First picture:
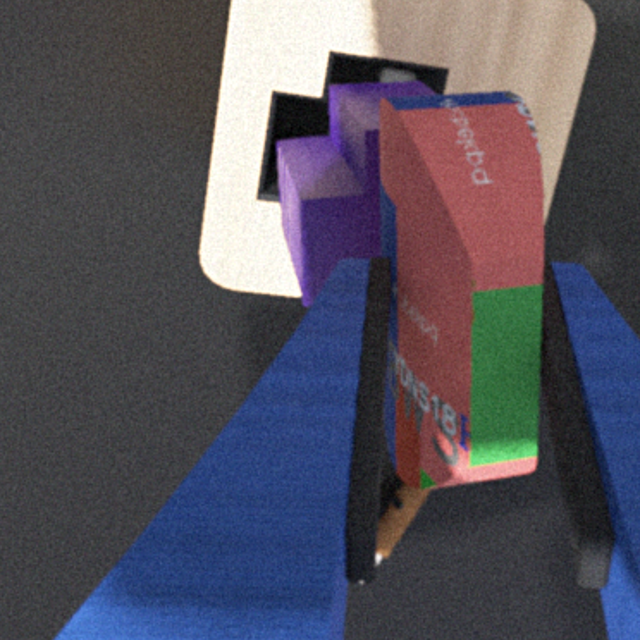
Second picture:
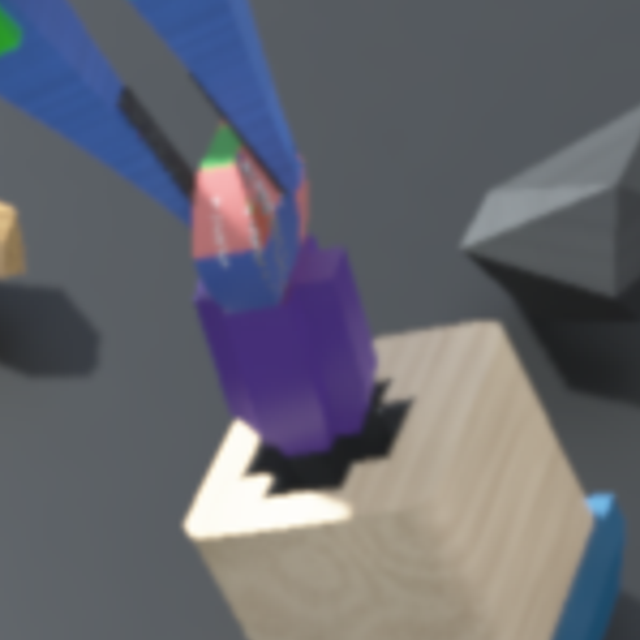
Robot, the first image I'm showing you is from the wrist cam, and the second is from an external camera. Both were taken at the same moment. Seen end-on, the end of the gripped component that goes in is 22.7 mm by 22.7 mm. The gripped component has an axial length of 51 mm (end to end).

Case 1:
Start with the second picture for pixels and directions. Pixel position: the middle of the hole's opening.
[326, 439]
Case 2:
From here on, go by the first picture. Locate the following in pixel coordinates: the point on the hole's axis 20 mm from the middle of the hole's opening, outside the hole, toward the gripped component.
[383, 231]
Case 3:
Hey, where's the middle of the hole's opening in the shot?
[370, 161]
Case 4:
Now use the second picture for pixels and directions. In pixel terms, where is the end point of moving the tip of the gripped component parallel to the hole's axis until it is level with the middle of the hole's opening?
[322, 436]
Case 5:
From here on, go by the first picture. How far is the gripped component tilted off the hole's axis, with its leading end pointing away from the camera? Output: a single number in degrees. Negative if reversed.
5
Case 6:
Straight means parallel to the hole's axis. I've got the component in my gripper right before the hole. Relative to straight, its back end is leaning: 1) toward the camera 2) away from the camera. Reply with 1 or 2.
1
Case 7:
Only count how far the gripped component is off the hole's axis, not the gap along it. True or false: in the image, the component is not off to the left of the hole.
False
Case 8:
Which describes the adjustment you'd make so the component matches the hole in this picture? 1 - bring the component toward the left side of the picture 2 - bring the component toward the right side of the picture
2
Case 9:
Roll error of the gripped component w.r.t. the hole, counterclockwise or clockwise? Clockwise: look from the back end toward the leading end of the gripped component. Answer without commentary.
counterclockwise
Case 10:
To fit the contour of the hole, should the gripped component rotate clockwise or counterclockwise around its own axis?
clockwise
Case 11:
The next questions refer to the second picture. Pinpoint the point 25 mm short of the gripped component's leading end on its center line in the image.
[274, 290]
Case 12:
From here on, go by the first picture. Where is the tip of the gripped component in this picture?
[364, 161]
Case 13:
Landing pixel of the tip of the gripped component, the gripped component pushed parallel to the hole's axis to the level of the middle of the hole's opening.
[363, 154]
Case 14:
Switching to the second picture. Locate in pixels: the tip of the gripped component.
[316, 426]
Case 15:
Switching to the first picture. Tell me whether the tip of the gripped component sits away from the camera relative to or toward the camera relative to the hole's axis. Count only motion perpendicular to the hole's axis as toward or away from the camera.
toward
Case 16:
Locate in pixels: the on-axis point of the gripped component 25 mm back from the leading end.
[413, 230]
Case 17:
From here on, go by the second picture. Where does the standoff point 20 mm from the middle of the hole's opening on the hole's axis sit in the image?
[274, 341]
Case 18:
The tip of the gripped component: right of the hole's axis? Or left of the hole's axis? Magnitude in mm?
0 mm
